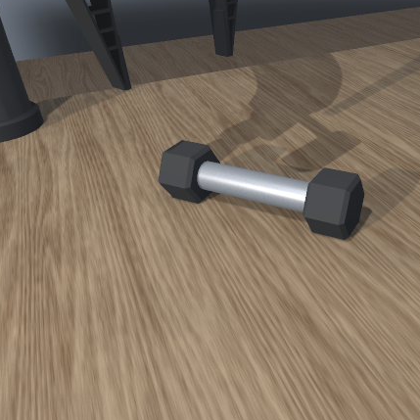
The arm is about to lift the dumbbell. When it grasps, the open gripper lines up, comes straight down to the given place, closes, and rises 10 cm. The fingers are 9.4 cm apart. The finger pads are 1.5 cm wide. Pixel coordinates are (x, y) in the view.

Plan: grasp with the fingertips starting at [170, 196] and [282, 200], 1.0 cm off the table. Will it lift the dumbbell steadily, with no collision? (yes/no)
no
